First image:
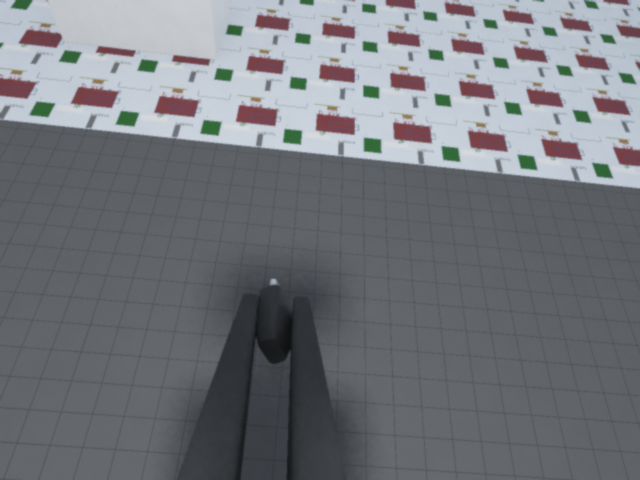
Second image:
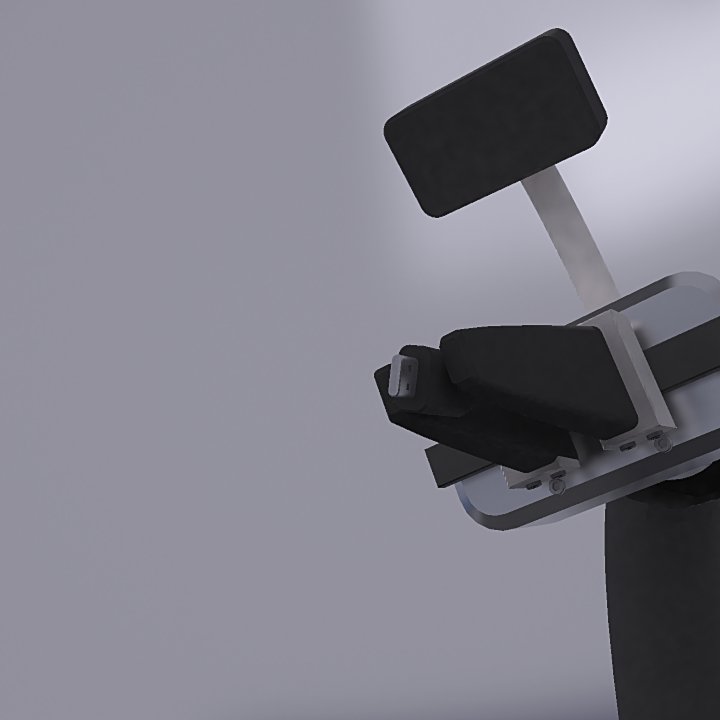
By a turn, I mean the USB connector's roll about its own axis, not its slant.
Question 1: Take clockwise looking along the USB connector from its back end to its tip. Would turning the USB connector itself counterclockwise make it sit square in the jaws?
no
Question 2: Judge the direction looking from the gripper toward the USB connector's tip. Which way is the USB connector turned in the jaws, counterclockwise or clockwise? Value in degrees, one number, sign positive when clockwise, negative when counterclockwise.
-29
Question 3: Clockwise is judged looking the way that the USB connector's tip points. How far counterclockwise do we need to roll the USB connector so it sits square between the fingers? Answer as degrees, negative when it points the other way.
-29
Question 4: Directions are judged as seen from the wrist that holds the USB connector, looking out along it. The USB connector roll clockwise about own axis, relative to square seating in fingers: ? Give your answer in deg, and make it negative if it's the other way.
-29
